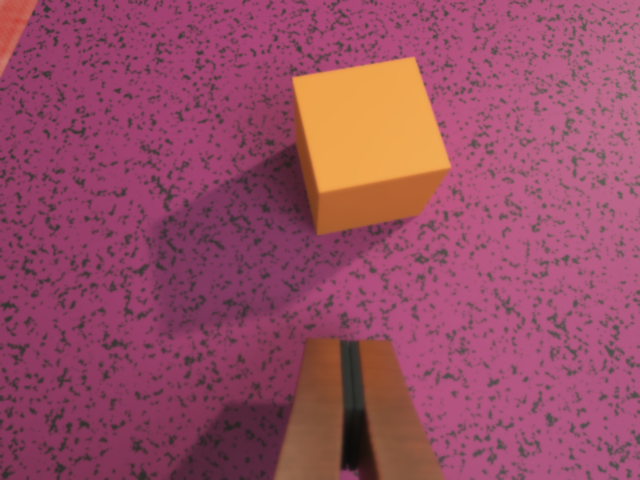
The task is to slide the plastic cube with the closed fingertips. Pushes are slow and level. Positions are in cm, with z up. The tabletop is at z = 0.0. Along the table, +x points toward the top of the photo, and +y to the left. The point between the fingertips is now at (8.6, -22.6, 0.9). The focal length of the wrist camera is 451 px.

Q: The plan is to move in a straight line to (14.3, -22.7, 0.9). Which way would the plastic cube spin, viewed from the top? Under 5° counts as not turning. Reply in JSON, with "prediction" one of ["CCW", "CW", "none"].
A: {"prediction": "CW"}

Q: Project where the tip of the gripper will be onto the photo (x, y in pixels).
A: (347, 159)

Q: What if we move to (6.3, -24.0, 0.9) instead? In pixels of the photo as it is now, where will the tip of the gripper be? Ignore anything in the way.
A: (406, 472)
